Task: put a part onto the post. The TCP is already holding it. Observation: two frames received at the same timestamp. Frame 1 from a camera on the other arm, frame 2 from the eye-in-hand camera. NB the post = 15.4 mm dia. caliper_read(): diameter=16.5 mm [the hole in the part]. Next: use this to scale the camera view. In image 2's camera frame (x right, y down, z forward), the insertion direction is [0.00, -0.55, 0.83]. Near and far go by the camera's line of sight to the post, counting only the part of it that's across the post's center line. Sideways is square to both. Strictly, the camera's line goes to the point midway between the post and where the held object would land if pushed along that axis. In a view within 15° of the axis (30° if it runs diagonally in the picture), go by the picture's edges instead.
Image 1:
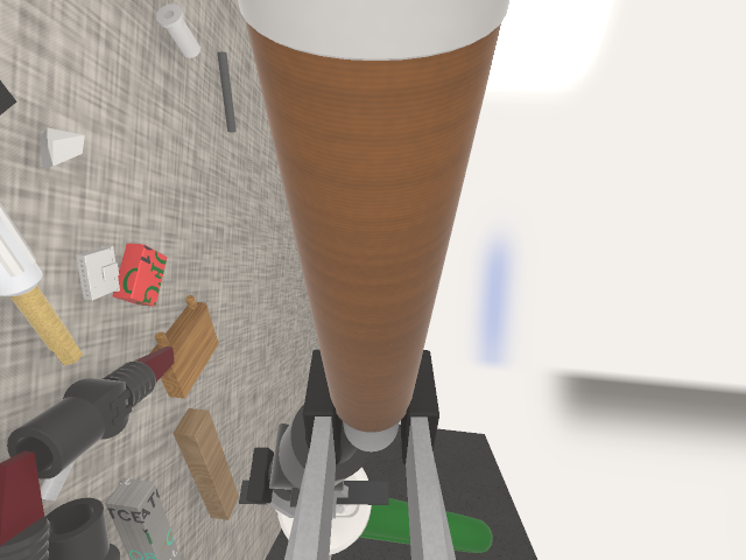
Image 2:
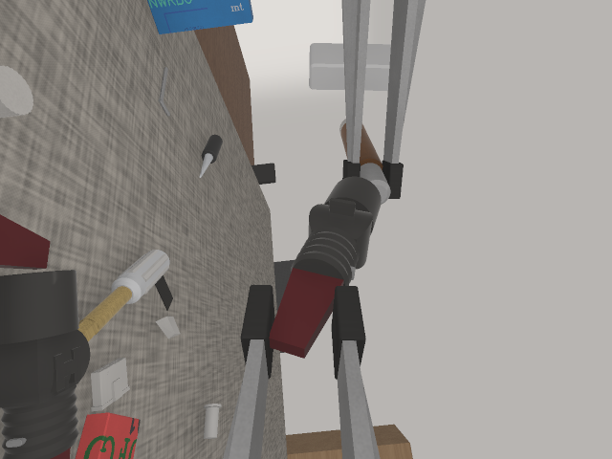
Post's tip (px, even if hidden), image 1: (371, 424)
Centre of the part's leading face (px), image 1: (332, 434)
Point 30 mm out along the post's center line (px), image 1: (370, 450)
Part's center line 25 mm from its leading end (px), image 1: (314, 453)
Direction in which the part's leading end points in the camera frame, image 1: [0.33, -0.55, -0.77]
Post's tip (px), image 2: (376, 195)
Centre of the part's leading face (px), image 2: (356, 199)
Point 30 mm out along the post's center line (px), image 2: (388, 227)
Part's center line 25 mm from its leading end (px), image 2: (343, 225)
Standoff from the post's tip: 0.7 cm
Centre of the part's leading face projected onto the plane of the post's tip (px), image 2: (354, 193)
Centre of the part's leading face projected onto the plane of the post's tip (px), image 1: (331, 427)
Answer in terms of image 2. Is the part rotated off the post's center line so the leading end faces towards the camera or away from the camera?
Away
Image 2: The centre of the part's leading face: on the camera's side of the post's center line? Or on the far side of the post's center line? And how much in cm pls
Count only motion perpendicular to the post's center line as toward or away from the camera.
0.5 cm to the camera's side
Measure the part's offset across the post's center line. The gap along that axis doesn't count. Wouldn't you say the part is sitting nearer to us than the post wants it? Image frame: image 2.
Yes
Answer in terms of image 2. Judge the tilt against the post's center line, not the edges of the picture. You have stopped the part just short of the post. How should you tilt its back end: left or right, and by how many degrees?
Right, 18°
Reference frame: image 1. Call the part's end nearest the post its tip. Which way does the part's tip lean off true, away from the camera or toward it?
Toward
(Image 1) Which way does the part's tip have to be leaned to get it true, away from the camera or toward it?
Away
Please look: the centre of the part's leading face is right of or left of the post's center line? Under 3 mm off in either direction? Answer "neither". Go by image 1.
Left
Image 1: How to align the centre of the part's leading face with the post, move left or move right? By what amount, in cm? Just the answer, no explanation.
1.1 cm right
